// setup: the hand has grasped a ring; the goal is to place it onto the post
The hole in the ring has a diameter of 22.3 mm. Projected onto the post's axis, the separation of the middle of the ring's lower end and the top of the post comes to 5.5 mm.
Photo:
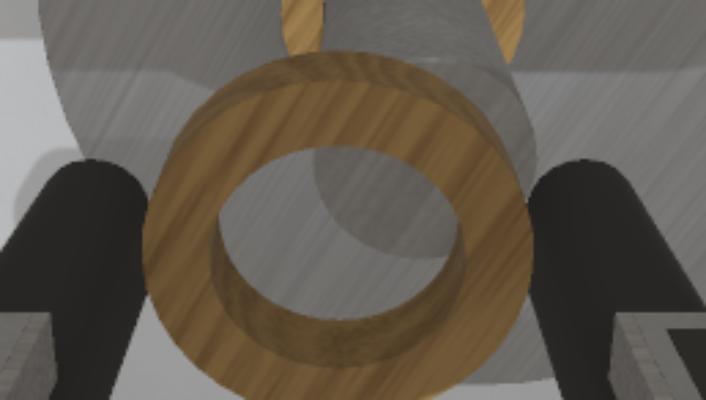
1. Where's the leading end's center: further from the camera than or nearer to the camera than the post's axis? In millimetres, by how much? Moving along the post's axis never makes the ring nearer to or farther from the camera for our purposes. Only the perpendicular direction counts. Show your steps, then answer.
Leading end at (338, 219), post at (424, 162)
Gap along the axis ≈ 5.5 mm
Pushed straight on, it lands at (339, 191)
Its miss has a component of 23.9 px further from the camera
Scale that way ≈ 9.12 px/mm
Offset = 23.9 / 9.12 = 2.6 mm
Final answer: 2.6 mm further
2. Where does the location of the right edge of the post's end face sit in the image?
(537, 155)
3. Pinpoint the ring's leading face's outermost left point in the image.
(158, 230)
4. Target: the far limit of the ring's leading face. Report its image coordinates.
(350, 368)
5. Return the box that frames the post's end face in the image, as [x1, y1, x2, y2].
[313, 58, 536, 258]
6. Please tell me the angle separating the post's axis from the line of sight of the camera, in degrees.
27
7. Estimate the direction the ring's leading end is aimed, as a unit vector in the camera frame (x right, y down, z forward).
[0.00, -0.37, 0.93]
